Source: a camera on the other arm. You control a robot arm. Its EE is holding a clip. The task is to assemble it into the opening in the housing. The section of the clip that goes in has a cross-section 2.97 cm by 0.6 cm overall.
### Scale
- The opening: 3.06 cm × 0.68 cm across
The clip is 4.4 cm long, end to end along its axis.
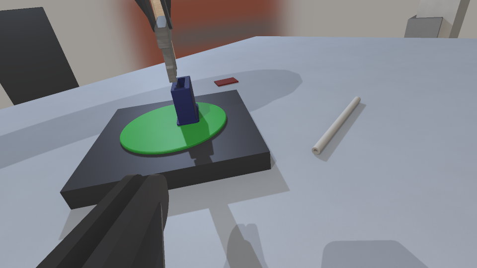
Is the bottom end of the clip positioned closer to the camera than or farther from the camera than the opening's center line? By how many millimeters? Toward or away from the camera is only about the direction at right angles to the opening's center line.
Hard to tell from this view: somewhere between 7.0 mm closer and 7.0 mm farther. I'd look again from closer, or from another side.

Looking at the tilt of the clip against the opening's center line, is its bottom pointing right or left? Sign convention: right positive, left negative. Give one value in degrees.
-1

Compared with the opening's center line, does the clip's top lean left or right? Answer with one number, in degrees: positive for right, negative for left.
1

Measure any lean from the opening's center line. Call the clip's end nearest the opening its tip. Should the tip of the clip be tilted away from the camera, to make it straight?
No

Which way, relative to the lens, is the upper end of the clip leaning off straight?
Toward the lens
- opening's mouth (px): (180, 82)
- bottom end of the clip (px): (173, 75)
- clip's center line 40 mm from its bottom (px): (162, 26)
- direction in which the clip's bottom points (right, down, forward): [0.03, 0.76, 0.65]
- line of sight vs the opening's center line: 75°
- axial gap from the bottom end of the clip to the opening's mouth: 7.8 mm
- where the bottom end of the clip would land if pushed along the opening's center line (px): (175, 83)
